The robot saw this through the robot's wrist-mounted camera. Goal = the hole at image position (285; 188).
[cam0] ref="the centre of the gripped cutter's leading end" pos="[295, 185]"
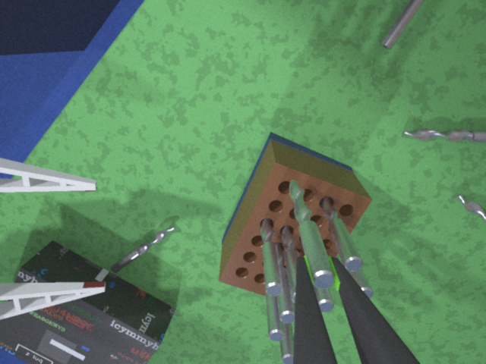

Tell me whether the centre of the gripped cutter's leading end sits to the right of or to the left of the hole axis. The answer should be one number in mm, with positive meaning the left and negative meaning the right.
-7
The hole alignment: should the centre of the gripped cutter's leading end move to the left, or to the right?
Left
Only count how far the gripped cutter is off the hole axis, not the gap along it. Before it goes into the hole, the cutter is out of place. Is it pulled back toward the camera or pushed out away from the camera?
Pulled back
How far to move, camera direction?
7 mm away from the camera.
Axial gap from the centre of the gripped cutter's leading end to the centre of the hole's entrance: 13 mm
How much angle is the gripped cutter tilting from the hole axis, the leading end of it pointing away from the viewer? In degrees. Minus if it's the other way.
0
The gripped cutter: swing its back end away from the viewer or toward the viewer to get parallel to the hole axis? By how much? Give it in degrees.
0°
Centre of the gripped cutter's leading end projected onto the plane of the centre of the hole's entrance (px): [292, 177]
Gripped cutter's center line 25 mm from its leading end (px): [300, 204]
